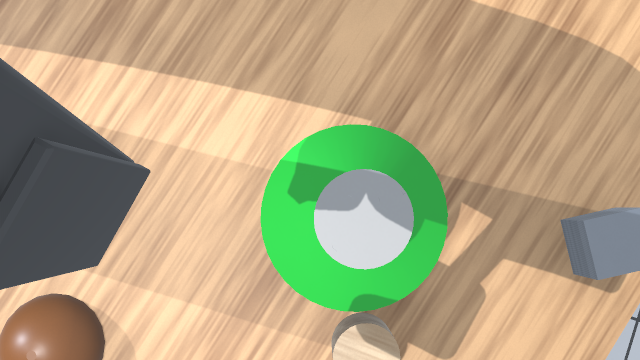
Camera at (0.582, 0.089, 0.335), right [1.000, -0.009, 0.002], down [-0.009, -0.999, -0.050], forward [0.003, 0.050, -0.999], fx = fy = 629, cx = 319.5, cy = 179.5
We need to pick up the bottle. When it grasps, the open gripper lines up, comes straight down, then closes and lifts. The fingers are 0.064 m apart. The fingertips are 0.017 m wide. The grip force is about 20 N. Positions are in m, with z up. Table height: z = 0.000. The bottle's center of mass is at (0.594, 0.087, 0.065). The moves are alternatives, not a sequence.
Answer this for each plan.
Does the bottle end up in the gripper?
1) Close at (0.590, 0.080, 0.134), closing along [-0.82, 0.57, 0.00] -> Yes
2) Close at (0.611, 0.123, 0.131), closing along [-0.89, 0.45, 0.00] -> No
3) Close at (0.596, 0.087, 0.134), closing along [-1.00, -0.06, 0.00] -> Yes
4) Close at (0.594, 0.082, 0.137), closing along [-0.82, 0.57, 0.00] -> Yes
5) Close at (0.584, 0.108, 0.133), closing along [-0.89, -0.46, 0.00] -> No
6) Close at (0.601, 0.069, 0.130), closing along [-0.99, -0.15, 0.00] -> No
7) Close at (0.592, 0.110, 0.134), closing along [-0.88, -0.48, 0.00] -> No
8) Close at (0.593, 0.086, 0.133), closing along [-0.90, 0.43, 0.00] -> Yes
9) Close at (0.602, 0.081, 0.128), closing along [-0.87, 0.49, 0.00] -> Yes
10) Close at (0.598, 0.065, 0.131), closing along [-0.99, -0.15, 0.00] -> No
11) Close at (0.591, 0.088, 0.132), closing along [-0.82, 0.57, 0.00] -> Yes
